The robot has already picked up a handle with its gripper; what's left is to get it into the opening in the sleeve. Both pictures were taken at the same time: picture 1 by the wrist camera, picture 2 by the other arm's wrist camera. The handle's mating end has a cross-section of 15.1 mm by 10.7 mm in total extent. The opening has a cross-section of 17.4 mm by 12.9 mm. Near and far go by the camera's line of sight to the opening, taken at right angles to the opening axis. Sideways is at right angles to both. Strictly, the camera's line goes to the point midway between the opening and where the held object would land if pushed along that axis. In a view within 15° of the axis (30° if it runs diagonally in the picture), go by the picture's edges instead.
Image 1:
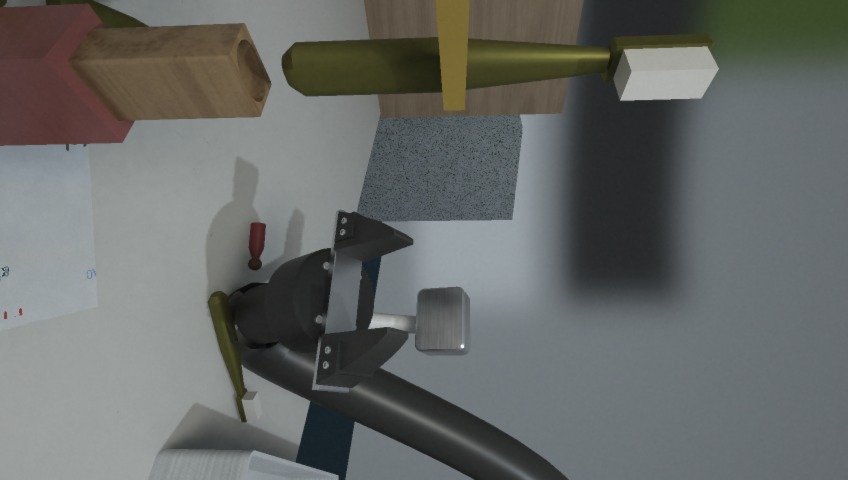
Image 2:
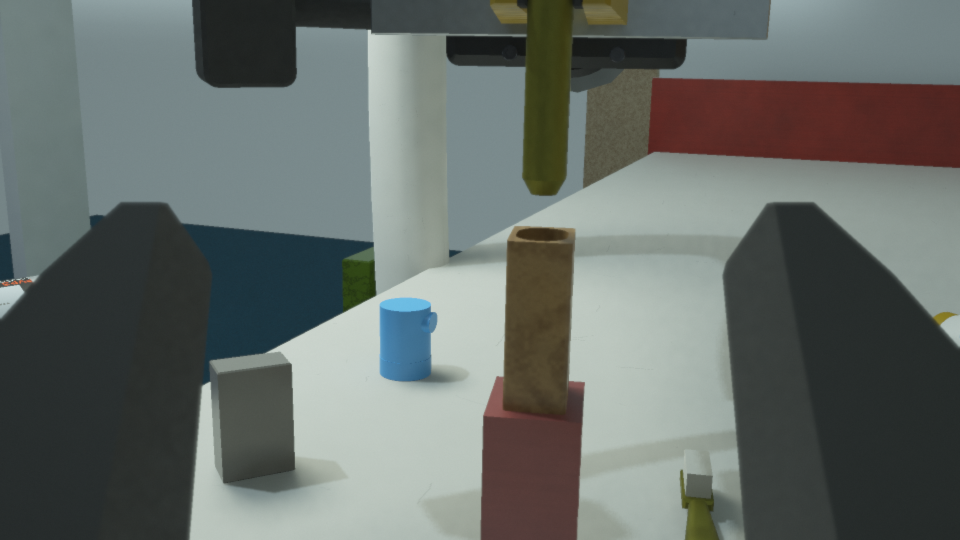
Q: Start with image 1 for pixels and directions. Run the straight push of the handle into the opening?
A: Yes. It's lined up and straight, so push it straight in.
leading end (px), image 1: (287, 70)
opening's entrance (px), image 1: (252, 71)
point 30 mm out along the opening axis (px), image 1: (356, 68)
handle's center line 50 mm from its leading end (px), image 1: (464, 64)
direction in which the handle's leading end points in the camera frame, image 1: [-1.00, 0.01, 0.06]
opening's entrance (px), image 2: (542, 234)
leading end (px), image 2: (543, 193)
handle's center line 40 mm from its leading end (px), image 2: (549, 25)
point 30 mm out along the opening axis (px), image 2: (546, 112)
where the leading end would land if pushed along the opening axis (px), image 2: (542, 234)
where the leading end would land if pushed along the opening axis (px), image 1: (252, 71)
